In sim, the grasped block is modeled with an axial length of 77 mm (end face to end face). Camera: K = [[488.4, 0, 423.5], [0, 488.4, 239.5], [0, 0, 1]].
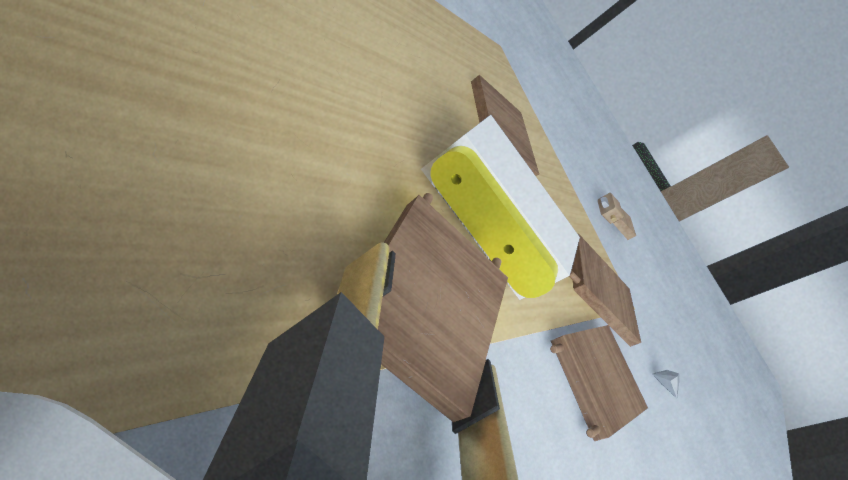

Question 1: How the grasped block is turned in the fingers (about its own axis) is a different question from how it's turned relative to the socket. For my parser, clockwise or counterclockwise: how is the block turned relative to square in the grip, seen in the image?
counterclockwise
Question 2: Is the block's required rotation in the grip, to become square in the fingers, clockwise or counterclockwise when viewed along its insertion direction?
Clockwise
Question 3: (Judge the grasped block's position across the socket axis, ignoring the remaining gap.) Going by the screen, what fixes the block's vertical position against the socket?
Bring it lower
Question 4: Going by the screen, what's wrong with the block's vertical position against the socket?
It's high
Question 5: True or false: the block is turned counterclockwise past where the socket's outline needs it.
True
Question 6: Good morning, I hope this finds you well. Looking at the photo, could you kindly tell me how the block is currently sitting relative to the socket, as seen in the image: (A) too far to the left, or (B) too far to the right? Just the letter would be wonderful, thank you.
A
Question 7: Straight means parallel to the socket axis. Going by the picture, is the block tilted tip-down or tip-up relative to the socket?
tip-up
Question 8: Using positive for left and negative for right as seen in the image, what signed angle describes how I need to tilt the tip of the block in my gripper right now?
-4°
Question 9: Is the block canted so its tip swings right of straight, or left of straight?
Left
